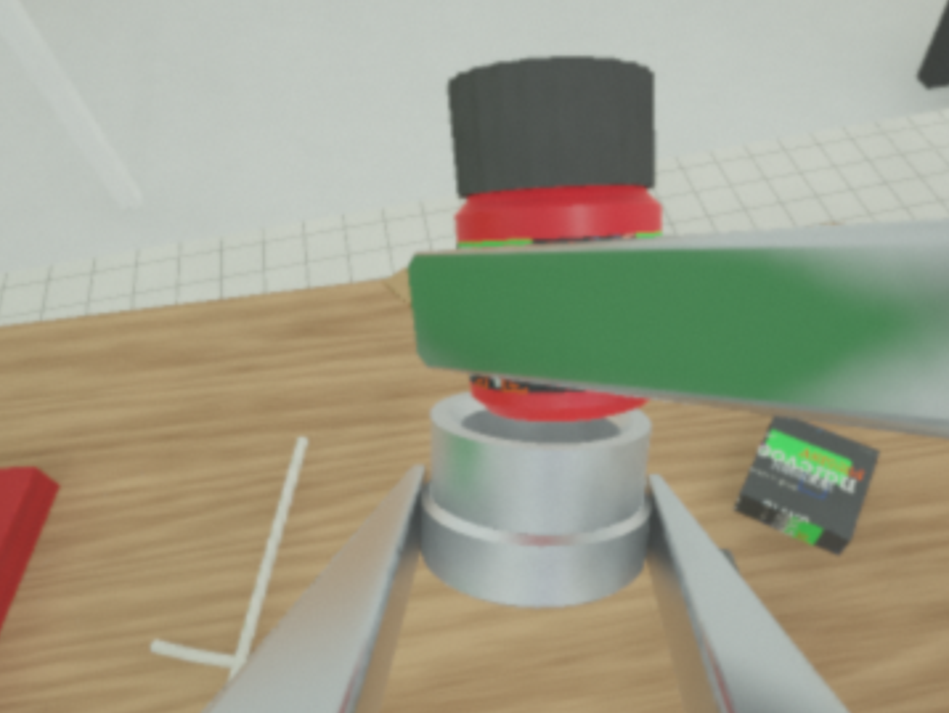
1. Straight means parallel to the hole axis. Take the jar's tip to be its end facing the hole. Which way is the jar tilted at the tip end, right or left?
Right
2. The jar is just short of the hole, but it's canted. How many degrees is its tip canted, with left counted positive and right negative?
-7°
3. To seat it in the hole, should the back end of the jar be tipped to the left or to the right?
right
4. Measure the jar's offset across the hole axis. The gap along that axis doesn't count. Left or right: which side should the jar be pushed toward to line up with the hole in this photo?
left
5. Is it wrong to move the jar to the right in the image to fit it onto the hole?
Yes
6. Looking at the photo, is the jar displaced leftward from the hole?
No
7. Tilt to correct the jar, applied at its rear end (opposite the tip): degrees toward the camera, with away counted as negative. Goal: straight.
2°
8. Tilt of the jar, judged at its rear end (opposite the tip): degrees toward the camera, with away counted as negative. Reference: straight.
-2°
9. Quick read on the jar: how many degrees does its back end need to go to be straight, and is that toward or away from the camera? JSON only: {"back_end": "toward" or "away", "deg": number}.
{"back_end": "toward", "deg": 2}
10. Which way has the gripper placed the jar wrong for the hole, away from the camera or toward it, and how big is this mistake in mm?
Toward the camera, 24.8 mm.
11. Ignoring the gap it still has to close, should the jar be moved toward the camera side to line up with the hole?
No
